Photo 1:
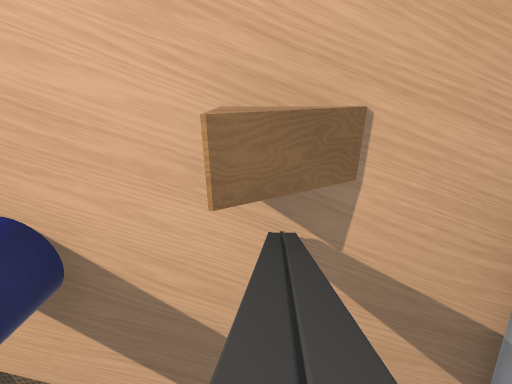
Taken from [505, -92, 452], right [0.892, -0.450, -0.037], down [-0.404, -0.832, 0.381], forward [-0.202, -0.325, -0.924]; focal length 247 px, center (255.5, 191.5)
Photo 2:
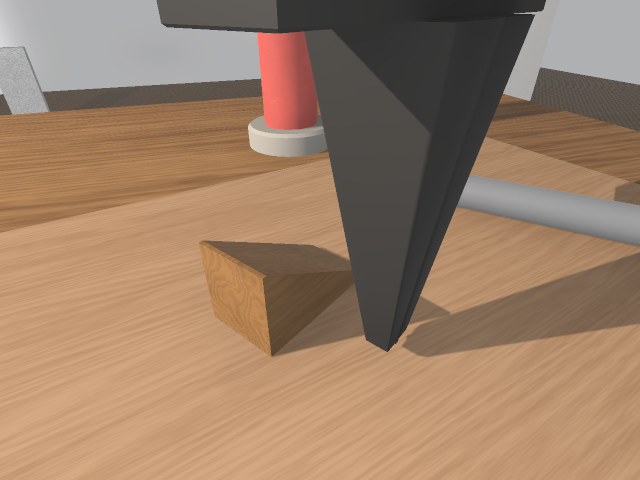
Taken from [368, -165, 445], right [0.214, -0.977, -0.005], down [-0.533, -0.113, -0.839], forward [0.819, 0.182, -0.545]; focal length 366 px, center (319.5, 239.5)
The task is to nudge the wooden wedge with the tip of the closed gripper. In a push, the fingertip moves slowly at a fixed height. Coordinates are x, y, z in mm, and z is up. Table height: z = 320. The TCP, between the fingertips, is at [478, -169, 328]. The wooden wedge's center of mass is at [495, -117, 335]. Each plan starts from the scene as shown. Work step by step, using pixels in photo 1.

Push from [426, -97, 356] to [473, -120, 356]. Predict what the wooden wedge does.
Center of mass: [271, 150]
Path: [105, 190] to [227, 191]
Looking along the push, its line passes 13 mm right of the center of mass.
Pushing on the right turns it counterclockwise.
Answer: It slides, and turns counterclockwise by about 10° (seen from above).

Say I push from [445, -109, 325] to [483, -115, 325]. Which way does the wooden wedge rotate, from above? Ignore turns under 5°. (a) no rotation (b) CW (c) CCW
Center of mass: [271, 150]
Path: [180, 174] to [247, 152]
The line of the push goes through the center of mass.
That leaves almost no lever to turn it.
Answer: a

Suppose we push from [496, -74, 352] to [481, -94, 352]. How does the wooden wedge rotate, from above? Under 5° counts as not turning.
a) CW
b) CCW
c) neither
Center of mass: [271, 150]
Path: [222, 54] to [214, 123]
Looking along the push, its line passes 25 mm right of the center of mass.
Pushing on the right turns it counterclockwise.
Answer: b

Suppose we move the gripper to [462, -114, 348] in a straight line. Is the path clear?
Path of the gripper's tip: [281, 238] to [202, 183]
Height above the table: 8 mm to 28 mm
After 41 mm, a finger hits the wooden wedge at [208, 210].
Answer: No
